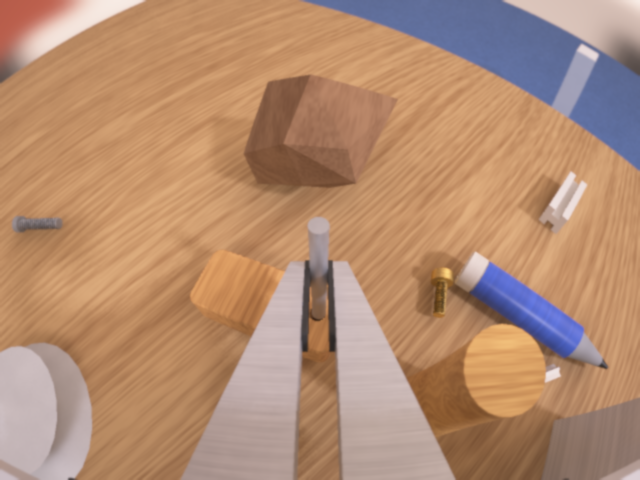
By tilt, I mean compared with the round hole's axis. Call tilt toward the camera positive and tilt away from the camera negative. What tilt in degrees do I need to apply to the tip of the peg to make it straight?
-2°
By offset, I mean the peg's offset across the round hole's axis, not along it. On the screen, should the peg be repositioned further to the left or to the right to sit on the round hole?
It should be repositioned further to the left.
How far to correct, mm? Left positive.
0.7 mm
